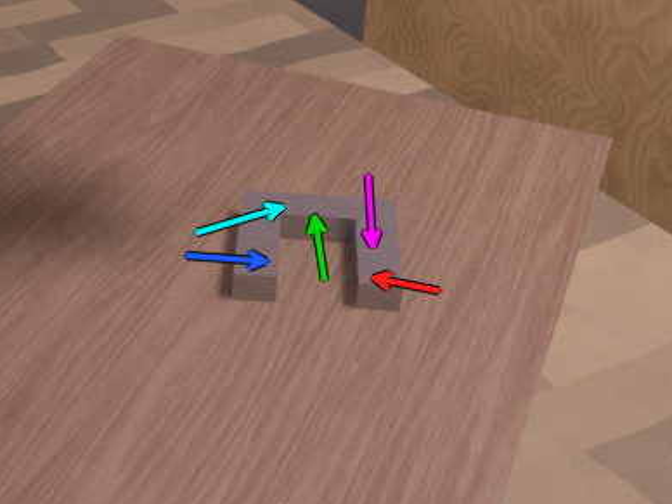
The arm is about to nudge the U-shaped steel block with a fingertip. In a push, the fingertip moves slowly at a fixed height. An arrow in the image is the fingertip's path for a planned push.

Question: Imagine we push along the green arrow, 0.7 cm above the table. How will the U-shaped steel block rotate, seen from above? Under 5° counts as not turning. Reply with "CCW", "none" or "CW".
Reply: none
